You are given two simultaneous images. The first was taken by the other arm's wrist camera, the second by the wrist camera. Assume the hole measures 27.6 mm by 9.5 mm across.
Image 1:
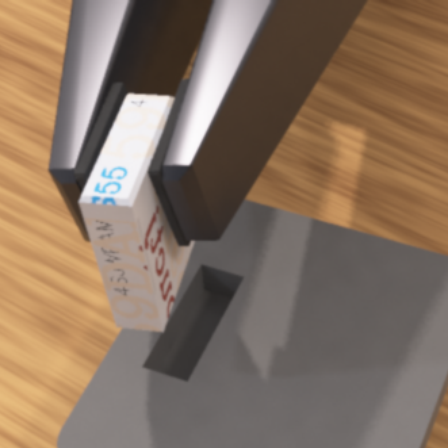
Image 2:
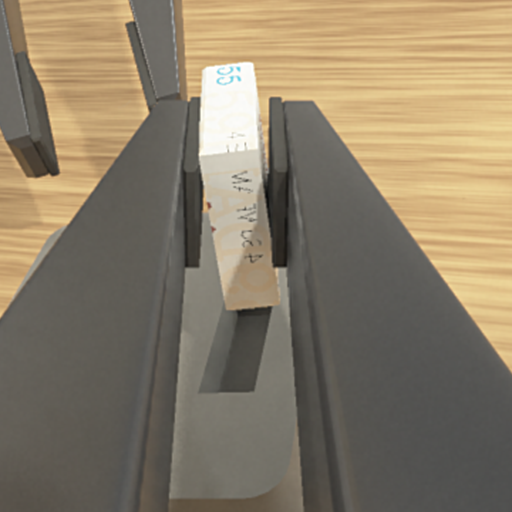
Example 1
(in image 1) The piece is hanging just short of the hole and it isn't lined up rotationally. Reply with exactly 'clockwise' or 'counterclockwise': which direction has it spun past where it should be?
counterclockwise
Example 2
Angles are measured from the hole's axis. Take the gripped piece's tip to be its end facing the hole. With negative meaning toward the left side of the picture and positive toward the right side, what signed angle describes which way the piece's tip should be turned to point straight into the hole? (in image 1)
-3°
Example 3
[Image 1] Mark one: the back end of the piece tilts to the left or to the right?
left
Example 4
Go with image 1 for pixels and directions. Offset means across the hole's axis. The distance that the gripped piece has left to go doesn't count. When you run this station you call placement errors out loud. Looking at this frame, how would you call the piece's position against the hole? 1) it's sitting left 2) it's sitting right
1
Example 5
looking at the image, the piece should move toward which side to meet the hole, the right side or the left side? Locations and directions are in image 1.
the right side
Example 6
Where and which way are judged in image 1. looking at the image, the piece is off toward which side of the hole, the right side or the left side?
the left side
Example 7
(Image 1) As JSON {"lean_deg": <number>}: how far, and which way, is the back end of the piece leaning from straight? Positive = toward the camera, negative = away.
{"lean_deg": -4}
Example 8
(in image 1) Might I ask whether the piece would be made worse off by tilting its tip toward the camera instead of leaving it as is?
Yes
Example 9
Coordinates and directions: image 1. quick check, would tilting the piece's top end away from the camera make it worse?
yes
